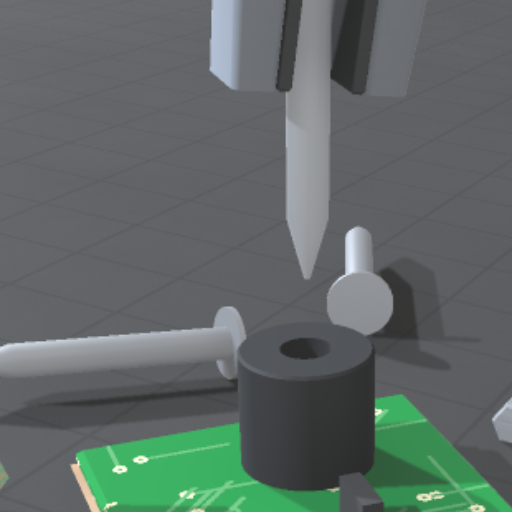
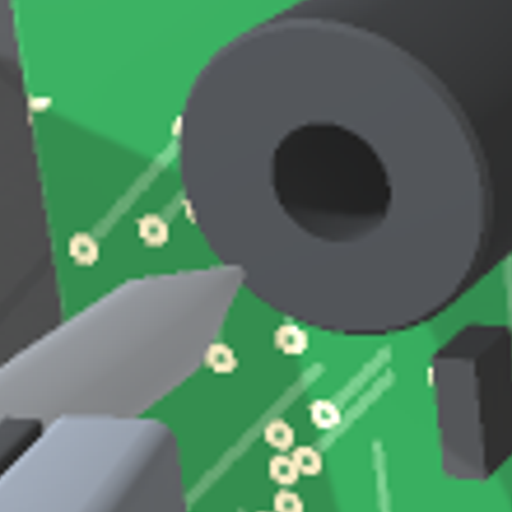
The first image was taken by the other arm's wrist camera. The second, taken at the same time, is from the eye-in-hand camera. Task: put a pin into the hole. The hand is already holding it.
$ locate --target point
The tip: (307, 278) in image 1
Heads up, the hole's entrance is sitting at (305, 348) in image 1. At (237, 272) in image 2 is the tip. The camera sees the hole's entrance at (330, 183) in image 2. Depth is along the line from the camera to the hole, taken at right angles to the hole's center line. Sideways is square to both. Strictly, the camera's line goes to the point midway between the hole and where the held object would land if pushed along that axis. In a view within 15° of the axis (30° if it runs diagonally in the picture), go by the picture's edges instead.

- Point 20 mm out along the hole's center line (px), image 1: (303, 202)
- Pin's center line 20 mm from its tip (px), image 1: (308, 122)
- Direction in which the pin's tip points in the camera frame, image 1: [0.03, 0.88, 0.47]
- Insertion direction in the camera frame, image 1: [0.05, 0.87, 0.49]
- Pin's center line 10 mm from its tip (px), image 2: (135, 345)
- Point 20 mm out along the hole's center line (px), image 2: (131, 322)
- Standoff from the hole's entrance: 10.3 mm
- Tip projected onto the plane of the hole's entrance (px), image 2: (332, 204)
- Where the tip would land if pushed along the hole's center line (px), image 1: (308, 351)
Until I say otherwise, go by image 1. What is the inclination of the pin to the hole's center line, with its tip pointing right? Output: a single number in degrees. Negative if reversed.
-1
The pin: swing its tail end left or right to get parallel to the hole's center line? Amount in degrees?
1° left
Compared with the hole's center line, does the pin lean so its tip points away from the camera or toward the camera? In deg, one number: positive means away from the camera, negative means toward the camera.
-2
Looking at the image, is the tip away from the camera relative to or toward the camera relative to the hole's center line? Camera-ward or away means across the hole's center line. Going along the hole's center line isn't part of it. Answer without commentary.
Toward
